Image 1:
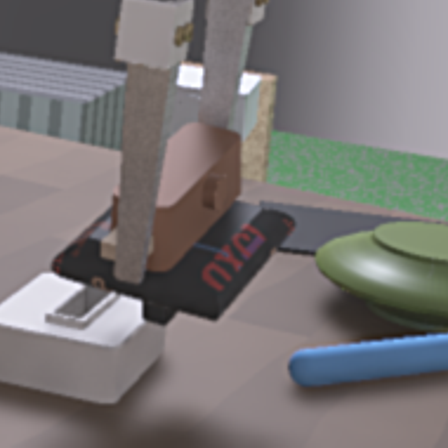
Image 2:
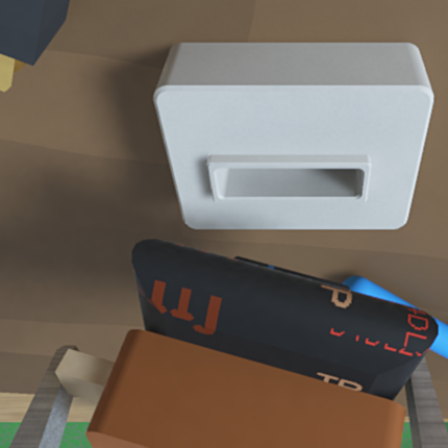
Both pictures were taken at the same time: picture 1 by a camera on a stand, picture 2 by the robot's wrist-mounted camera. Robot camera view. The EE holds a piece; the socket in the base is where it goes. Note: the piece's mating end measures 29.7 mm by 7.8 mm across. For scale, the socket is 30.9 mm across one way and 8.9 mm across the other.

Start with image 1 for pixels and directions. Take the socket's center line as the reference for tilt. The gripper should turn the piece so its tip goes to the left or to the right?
So the tip goes to the left.
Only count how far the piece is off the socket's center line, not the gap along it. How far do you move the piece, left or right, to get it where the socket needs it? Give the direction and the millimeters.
27 mm left
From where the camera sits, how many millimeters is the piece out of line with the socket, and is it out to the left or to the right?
27 mm, to the right
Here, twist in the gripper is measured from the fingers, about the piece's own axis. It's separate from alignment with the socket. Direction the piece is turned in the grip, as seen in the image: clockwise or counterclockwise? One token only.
clockwise
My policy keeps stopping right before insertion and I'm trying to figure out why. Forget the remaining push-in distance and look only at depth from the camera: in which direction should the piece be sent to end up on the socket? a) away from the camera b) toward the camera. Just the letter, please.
a
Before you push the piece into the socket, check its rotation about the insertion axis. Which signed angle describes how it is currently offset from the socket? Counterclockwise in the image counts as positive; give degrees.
-7°
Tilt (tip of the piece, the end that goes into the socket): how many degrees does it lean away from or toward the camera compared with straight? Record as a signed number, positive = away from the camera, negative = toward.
12°
